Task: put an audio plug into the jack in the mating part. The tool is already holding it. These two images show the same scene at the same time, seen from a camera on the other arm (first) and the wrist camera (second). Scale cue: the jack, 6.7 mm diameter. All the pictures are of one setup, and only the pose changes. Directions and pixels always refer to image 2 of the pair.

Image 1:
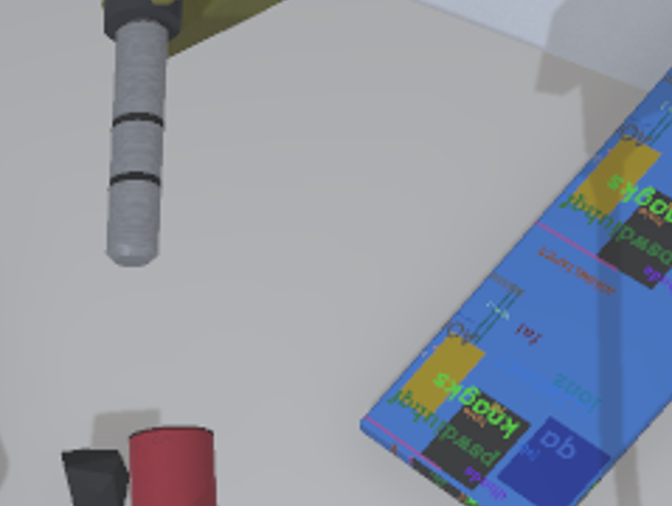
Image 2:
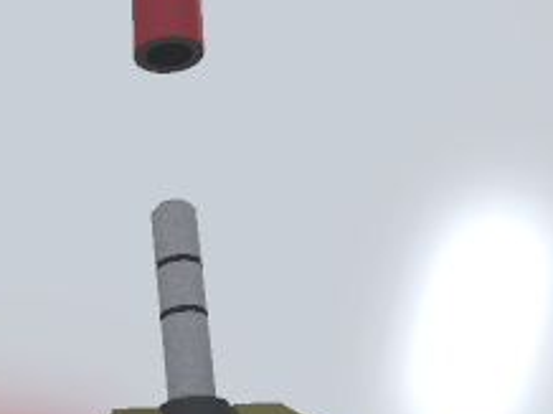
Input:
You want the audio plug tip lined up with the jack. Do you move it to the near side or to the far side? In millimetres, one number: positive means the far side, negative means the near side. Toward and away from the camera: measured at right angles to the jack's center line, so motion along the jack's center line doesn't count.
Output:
-3.7
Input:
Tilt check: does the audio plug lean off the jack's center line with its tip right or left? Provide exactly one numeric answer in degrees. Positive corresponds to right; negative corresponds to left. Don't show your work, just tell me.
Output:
-3
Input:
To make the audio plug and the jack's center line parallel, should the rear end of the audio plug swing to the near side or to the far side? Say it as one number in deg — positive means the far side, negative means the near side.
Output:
4
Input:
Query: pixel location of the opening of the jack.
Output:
(168, 55)
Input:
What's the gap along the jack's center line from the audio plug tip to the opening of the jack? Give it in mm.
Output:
21.9 mm

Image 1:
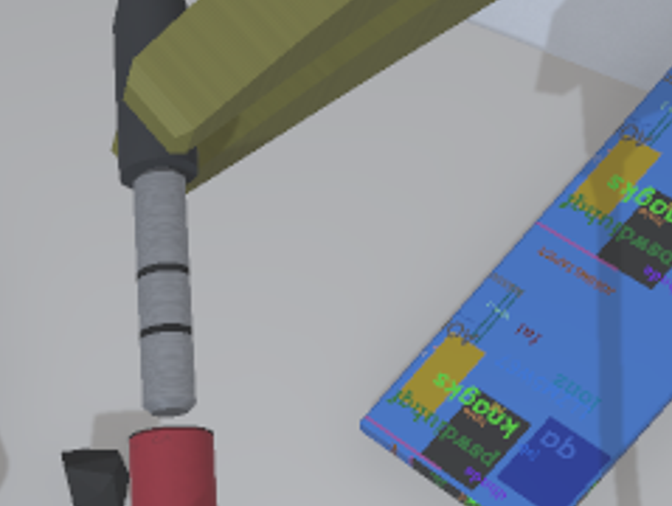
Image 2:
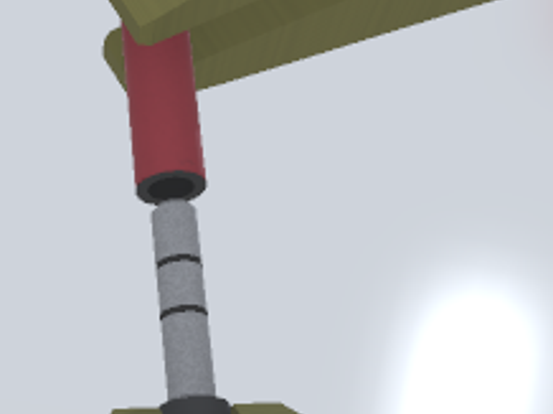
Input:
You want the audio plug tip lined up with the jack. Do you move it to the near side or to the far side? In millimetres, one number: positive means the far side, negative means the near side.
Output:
0.0
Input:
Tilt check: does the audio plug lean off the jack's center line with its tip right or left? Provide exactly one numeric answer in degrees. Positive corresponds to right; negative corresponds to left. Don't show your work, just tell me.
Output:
0
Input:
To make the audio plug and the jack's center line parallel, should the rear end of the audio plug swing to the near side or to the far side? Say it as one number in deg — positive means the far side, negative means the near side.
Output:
0
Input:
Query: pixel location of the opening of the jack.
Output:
(171, 188)
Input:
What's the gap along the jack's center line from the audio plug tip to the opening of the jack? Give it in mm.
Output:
2.9 mm

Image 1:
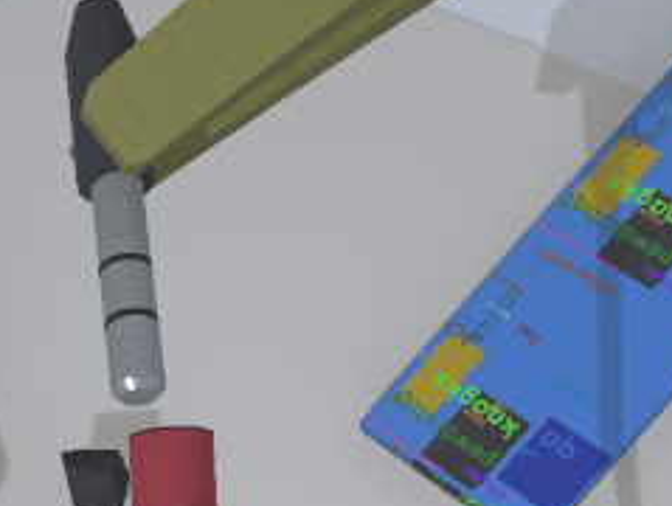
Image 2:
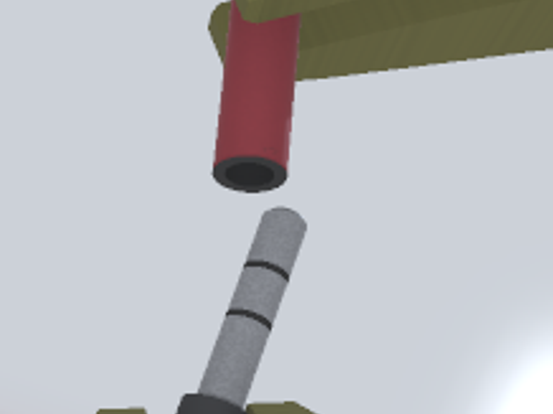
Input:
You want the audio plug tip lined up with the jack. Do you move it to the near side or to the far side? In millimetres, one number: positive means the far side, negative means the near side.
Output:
-5.2
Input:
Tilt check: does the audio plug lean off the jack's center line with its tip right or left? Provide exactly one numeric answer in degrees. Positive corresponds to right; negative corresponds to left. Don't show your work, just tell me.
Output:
13
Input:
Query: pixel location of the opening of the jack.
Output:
(249, 174)
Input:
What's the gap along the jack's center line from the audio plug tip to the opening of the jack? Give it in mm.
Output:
3.2 mm

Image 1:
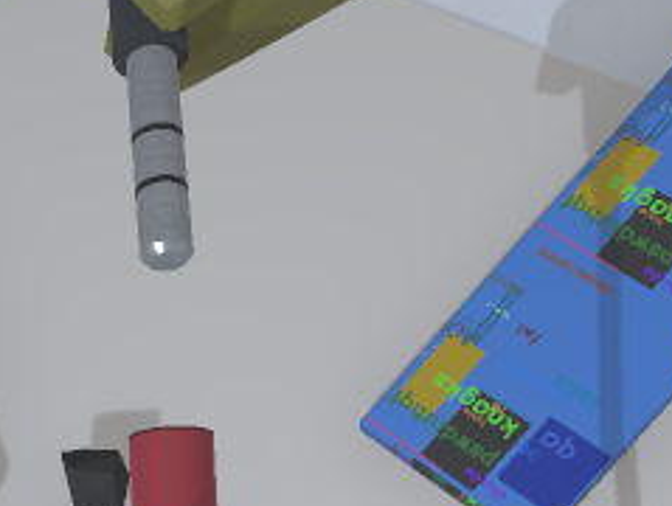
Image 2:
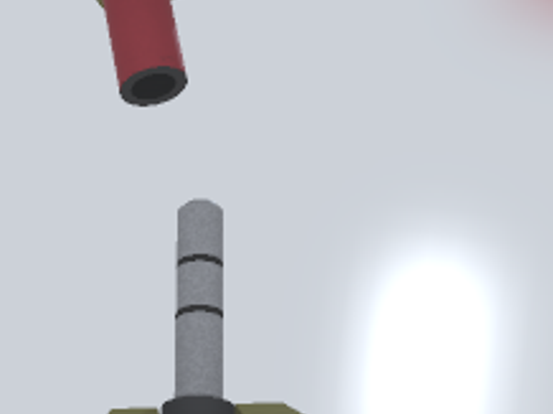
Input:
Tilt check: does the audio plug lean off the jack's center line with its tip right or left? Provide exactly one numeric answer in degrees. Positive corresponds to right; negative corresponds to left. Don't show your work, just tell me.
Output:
10
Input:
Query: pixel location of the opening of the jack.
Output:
(153, 86)
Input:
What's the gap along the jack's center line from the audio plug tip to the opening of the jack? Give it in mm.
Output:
20.5 mm

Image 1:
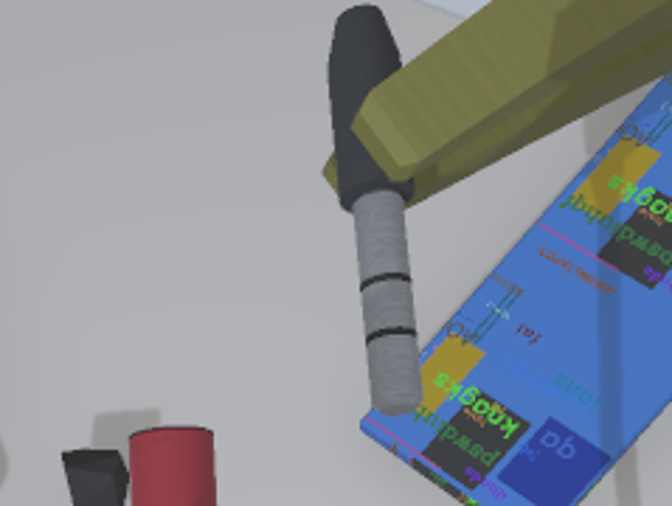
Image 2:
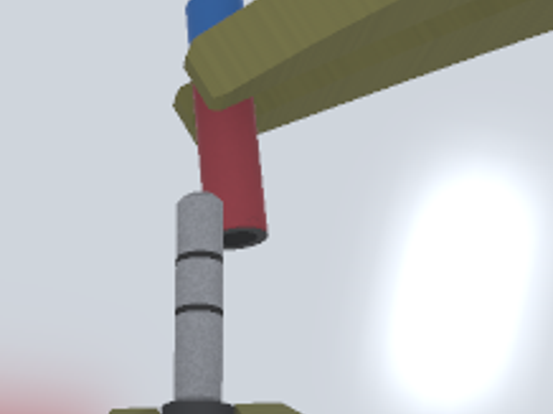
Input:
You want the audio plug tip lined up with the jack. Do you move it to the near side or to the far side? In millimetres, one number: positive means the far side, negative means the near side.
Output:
32.4
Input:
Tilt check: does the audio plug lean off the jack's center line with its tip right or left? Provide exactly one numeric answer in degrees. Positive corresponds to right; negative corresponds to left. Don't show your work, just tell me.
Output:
5
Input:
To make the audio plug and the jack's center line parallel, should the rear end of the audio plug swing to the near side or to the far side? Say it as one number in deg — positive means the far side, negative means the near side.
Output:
1
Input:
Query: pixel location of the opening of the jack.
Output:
(237, 238)
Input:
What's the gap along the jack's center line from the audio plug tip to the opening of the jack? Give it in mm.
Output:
5.4 mm
